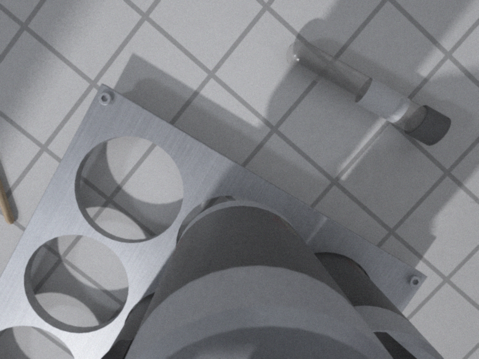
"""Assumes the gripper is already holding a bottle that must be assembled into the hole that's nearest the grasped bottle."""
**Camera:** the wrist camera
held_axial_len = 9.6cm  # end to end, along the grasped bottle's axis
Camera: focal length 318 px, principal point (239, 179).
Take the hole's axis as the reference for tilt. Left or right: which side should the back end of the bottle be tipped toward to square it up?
Left
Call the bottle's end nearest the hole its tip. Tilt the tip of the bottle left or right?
Right
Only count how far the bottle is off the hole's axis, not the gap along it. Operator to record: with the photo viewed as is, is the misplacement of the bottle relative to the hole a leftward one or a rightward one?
Rightward
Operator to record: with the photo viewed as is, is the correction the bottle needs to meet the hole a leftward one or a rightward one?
Leftward
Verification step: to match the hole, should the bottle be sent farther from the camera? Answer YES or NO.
YES
